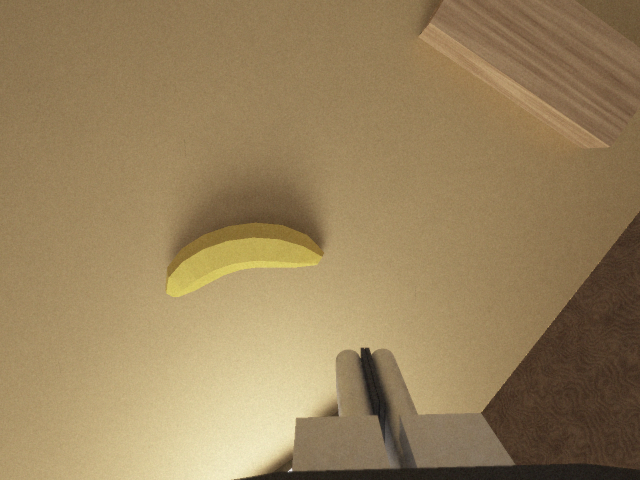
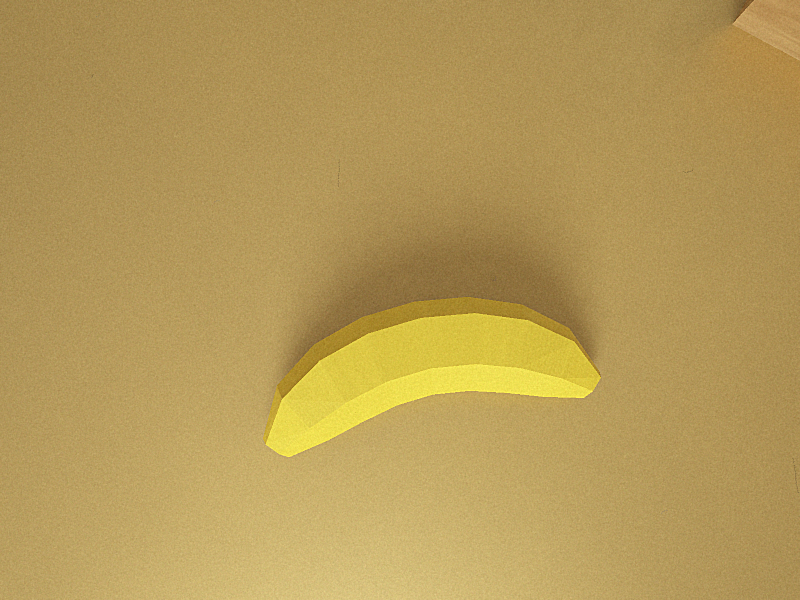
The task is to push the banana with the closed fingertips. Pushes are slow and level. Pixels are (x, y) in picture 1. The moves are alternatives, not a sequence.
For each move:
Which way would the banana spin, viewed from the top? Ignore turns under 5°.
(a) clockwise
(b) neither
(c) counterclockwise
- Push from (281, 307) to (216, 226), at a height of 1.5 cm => c
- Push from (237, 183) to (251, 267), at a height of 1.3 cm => a
